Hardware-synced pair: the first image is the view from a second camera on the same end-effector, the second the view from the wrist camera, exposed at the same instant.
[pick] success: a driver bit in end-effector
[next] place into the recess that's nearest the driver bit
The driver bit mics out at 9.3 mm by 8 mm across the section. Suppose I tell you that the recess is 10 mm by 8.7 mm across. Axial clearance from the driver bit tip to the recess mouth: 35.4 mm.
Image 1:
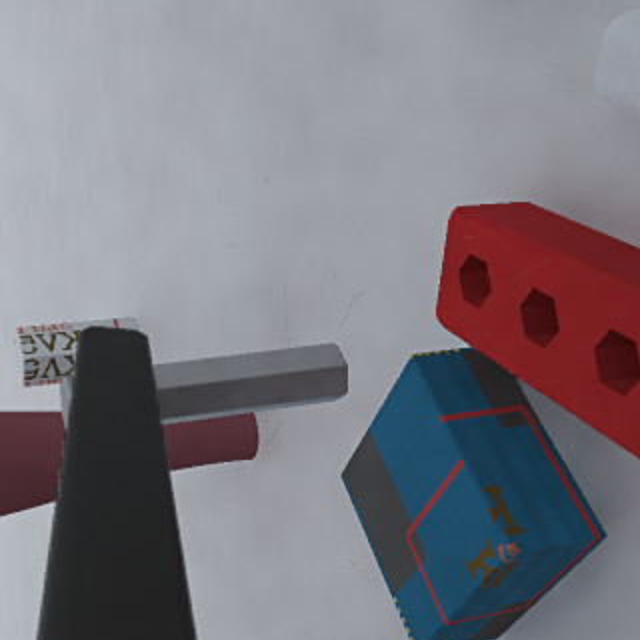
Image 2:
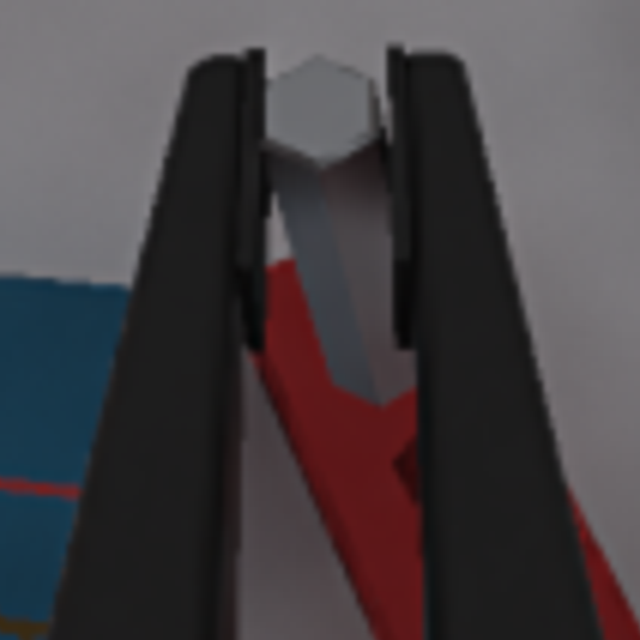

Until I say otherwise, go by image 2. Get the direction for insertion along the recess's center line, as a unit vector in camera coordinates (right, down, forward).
[0.02, 0.56, 0.83]
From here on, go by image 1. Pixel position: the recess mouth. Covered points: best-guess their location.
x=539, y=317
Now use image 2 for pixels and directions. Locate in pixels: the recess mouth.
x=440, y=467
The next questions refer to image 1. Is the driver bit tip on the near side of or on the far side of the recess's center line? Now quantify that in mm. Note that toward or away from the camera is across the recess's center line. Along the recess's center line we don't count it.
2 mm to the far side
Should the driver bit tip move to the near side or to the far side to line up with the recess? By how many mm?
2 mm to the near side
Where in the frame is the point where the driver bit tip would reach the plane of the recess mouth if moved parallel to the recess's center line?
x=535, y=348
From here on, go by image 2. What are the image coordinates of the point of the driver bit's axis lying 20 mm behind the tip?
x=353, y=254
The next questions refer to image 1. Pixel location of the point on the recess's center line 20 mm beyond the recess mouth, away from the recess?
x=430, y=329
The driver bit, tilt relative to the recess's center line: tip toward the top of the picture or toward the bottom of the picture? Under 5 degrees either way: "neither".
neither
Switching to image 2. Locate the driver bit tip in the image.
x=380, y=359
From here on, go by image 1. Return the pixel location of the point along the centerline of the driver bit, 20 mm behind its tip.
x=211, y=388
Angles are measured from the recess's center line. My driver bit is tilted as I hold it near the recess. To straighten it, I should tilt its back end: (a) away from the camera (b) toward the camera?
b
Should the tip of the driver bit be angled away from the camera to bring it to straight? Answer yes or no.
yes
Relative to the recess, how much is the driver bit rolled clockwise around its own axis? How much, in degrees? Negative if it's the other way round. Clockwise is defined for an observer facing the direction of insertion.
21.9
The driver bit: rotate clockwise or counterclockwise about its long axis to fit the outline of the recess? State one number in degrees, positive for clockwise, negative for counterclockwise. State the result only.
-21.9
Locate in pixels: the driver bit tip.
x=338, y=371
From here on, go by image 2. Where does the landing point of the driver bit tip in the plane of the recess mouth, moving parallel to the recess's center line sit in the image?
x=396, y=489
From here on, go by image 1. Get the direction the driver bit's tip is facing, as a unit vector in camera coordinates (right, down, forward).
[0.97, -0.10, 0.23]
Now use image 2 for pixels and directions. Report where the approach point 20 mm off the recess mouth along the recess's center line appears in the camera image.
x=437, y=397
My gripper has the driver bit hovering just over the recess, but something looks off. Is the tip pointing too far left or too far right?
Too far right.
